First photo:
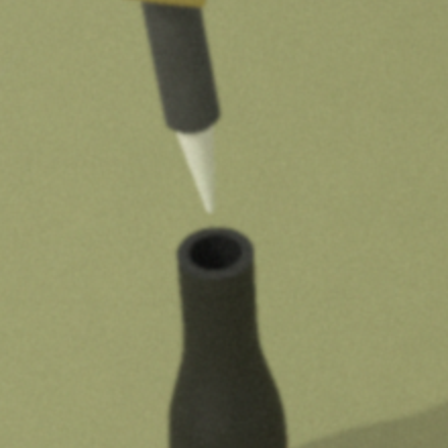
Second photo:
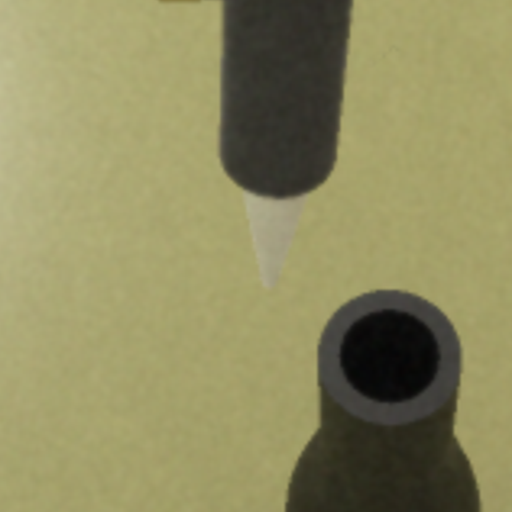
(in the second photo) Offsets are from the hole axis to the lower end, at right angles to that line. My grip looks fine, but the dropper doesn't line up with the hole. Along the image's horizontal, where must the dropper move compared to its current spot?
To the right of it.
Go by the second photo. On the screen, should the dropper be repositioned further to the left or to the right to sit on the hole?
It should be repositioned further to the right.
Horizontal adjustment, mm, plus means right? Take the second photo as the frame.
12.6 mm
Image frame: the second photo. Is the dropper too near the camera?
Yes
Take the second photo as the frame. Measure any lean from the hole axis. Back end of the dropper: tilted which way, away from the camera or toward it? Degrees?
Away from the camera, 6°
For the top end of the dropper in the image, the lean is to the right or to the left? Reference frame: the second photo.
right
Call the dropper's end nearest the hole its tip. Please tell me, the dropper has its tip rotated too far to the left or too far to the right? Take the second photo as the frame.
Too far to the left.
